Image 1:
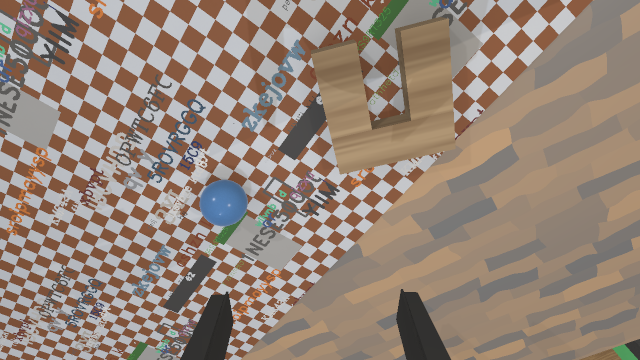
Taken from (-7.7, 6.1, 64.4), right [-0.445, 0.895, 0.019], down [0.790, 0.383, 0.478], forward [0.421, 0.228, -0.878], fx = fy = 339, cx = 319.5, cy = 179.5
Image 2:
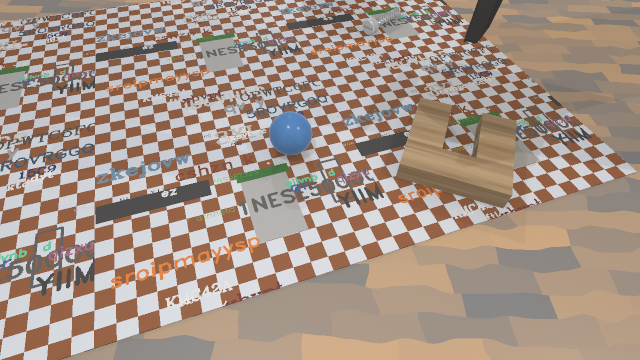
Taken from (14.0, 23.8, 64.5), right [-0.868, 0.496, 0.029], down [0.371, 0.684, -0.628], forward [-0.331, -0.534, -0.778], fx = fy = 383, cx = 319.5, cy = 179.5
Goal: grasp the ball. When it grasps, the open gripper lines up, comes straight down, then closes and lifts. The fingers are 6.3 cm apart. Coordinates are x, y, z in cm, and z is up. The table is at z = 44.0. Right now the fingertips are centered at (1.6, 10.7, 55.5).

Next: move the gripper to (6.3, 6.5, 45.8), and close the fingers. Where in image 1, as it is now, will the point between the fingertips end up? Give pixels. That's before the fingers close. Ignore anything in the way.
(225, 214)

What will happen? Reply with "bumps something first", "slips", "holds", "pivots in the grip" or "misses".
holds
